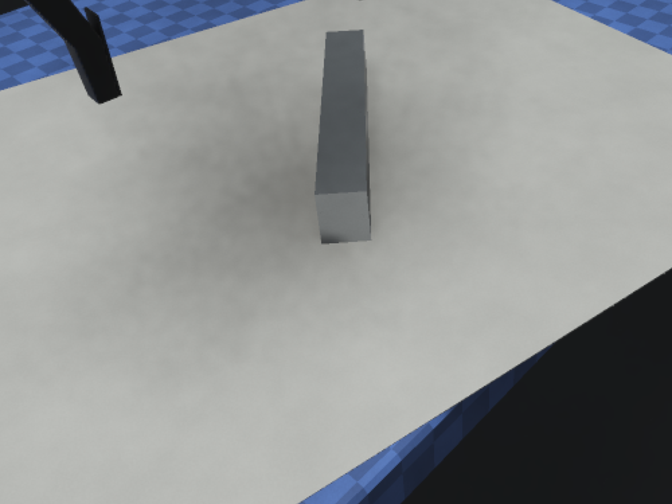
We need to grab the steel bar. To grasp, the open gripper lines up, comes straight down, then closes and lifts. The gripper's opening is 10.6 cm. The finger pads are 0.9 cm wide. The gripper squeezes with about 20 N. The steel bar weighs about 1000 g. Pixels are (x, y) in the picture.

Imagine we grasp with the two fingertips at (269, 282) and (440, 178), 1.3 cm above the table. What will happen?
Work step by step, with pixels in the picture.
Way in: clear.
The fingers overlap it by 1.8 cm from their tips.
They meet a corner or a slope.
That's too steep for friction to hold.
Answer: It slips out as the fingers close.
